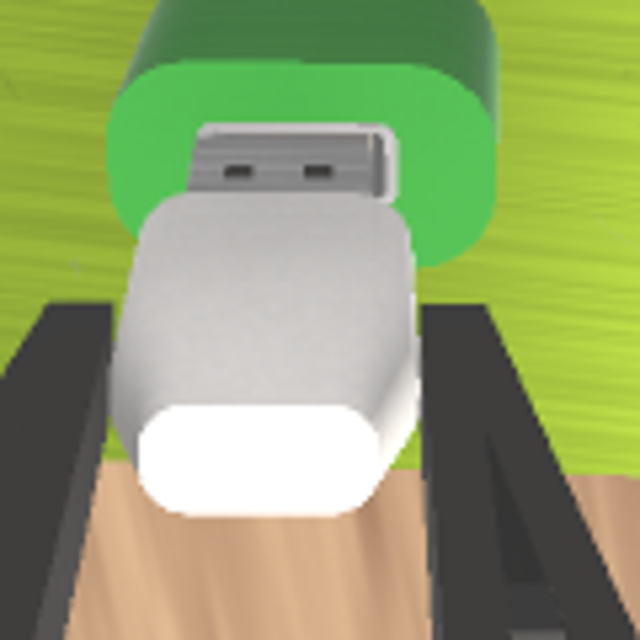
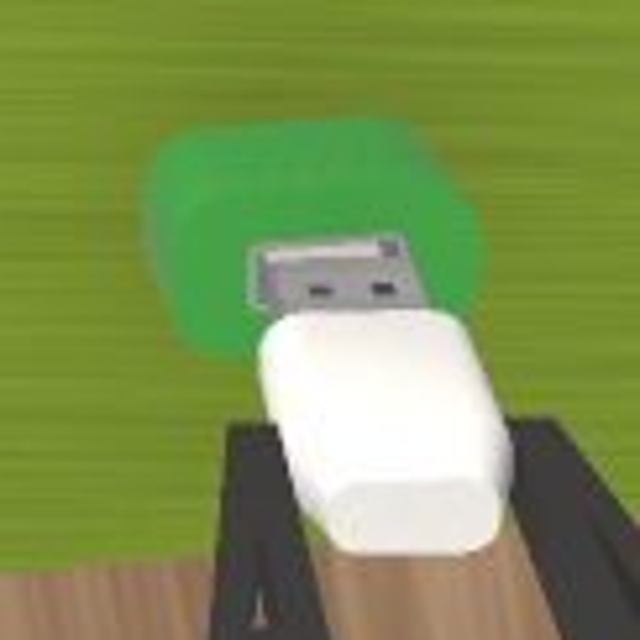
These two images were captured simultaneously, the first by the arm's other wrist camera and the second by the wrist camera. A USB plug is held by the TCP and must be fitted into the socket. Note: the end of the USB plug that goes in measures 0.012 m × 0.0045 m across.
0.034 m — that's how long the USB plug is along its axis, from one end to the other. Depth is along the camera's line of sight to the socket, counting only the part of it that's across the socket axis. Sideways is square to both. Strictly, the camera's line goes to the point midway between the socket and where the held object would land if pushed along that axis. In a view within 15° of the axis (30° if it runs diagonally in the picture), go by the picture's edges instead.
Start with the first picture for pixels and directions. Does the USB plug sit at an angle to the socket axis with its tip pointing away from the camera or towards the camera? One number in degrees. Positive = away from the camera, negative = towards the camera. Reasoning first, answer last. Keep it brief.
Tip at [282, 164]
30 mm back along its center line: [262, 419]
If it were straight, that would be at [218, 455]
The difference has a component of 42.4 px towards the camera
At about 15.85 px/mm, that's 42.4 / 15.85 = 2.7 mm
Its back end leans asin(2.7 / 30) = 5° that way, so its tip points away from the camera
So: 5

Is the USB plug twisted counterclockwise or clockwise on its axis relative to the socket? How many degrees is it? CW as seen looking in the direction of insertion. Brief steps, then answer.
Across its tip, its midline runs from [195, 163] to [368, 164]
Matched to the socket, that would run from [195, 166] to [368, 162]
So it's rolled about 2° clockwise
So: 2 degrees clockwise

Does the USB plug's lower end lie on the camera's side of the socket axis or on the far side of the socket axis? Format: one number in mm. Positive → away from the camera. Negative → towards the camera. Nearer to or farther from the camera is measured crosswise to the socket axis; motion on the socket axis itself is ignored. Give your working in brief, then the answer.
The first picture: tip at [282, 164], socket at [297, 164]
The second picture: tip at [340, 279], socket at [327, 272]
Let g be the gap along the axis, d the offset away from the first picture's camera, and s the offset to the right in the first picture
s ≈ -1.0 mm
In the first picture it looks 0.2 mm out along the axis: 0.51 g + 0.86 d + 0.01 s = 0.2
In the second picture it looks 1.0 mm out along the axis: 0.48 g - 0.69 d - 0.54 s = 1.0
Solving: g = 0.7 mm, d = -0.2 mm
So: -0.2

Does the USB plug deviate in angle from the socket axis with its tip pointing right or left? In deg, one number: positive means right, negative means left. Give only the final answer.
-4

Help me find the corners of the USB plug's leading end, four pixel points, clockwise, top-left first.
[195, 133], [369, 134], [368, 195], [195, 194]

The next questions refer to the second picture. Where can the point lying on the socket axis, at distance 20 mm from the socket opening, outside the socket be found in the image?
[387, 383]

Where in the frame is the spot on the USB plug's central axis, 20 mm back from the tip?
[380, 410]

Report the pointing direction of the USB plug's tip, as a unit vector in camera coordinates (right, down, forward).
[-0.01, -0.32, 0.95]

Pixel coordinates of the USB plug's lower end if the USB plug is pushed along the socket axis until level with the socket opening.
[337, 275]

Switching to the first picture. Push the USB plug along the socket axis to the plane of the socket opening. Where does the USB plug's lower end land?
[283, 158]

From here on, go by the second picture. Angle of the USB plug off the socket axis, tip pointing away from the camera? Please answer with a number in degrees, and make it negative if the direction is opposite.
-2

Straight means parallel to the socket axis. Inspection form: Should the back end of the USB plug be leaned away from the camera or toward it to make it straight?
The back end should be leaned 2° toward the camera.
